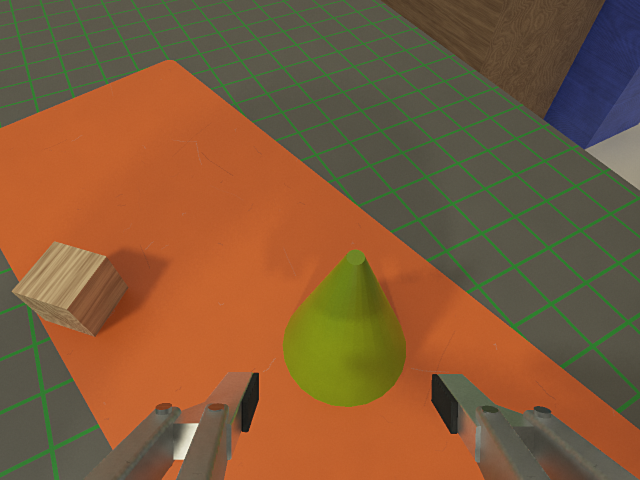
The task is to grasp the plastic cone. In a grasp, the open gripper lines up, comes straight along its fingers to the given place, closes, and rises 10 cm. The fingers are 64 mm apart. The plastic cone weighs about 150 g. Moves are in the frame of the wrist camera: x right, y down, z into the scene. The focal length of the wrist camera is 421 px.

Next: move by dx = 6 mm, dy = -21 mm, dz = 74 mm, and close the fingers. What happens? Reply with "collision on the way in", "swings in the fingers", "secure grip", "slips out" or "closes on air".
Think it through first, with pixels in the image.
Open fingertips: (289, 300) and (406, 302)
Their height above the table: 47 mm
Way in: clear.
The fingers overlap it by 31 mm from their tips.
Width at the pads: 45 mm
Once gripped, the pads press on it about 20° from head-on.
Weight: about 150 g
Center of mass: (346, 324)
The pads can hold that.
Answer: secure grip

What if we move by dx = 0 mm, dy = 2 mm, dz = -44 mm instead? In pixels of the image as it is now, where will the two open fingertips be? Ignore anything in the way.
(235, 451) and (474, 453)

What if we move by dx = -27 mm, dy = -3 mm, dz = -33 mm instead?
(152, 416) and (370, 418)

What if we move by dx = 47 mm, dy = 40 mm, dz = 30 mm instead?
(374, 452) and (518, 453)
